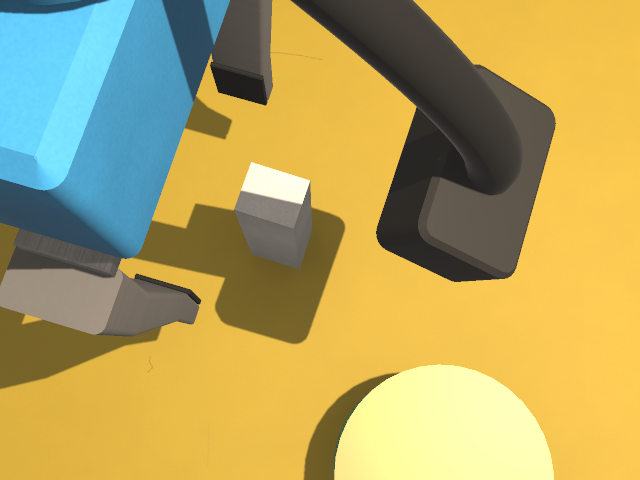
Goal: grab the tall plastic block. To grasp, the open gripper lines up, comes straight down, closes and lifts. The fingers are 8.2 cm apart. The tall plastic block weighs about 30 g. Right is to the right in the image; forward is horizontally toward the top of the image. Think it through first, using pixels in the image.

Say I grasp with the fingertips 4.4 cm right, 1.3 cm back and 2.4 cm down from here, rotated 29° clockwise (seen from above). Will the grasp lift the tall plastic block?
Open fingertips: (252, 308) and (391, 173)
Their height above the table: 3.3 cm
Way in: clear.
The fingers overlap it by 4.4 cm from their tips.
They meet a corner or a slope.
That's too steep for friction to hold.
Answer: No.
